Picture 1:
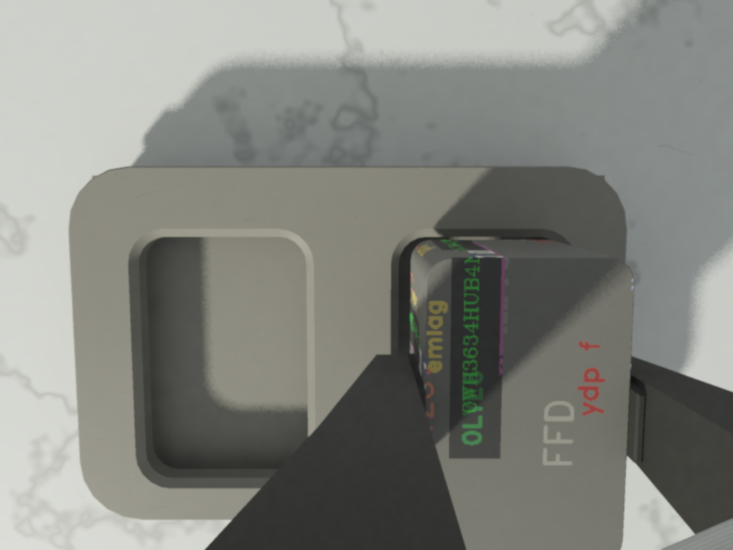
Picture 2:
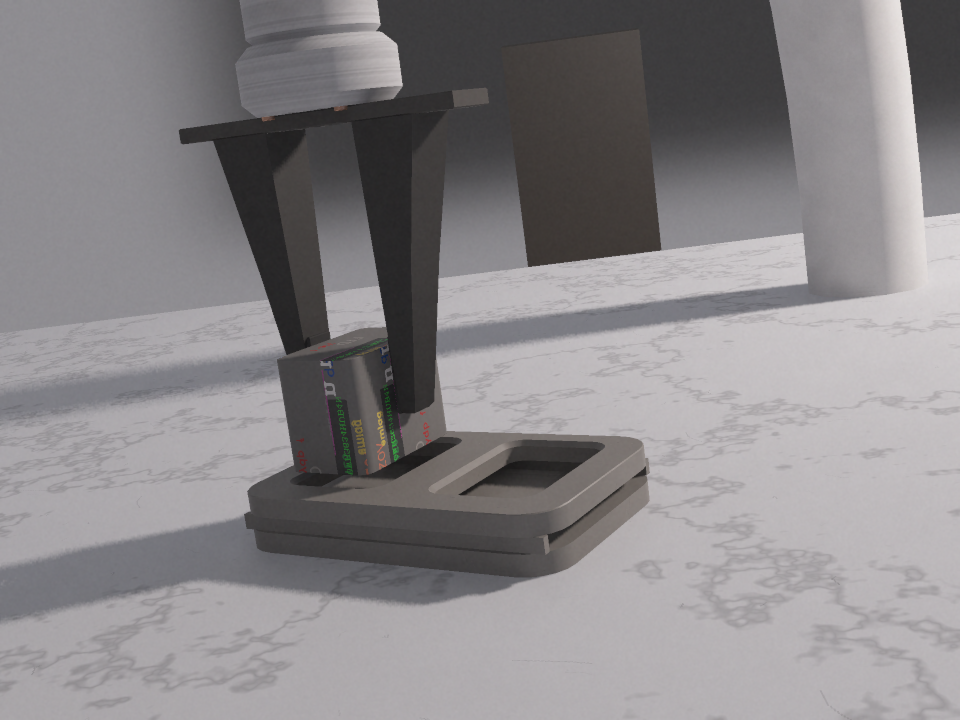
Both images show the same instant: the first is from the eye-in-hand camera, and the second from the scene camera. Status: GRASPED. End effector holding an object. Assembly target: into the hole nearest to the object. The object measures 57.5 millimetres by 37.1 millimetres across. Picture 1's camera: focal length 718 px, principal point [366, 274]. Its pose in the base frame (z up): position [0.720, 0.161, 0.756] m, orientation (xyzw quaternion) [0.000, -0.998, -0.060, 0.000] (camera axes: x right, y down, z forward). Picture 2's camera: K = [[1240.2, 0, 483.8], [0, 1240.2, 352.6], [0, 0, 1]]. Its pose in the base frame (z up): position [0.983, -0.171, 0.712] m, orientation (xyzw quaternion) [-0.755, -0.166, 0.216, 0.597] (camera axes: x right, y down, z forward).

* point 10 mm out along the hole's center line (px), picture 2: [374, 435]
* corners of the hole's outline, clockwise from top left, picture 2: [287, 482], [380, 436], [463, 439], [374, 488]
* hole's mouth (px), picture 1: [481, 361]
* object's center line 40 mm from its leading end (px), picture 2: [357, 352]
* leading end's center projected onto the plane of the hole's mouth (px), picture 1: [483, 354]
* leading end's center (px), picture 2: [373, 451]
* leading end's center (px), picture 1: [486, 358]
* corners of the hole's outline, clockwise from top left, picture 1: [399, 237], [569, 237], [561, 481], [397, 481]
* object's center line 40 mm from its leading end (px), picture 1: [522, 409]
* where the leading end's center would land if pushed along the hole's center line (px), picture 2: [374, 461]
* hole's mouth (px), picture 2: [378, 460]

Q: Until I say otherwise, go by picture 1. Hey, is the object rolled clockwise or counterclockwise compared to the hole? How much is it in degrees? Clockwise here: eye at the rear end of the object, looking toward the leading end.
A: 0.0°
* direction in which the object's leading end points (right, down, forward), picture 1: [0.00, -0.12, 0.99]

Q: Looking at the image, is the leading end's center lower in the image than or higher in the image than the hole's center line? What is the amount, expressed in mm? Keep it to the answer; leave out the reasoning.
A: higher, 1.8 mm

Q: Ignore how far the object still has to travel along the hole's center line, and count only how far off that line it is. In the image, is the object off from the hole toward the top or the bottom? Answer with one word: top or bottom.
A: top
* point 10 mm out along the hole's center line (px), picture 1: [488, 371]
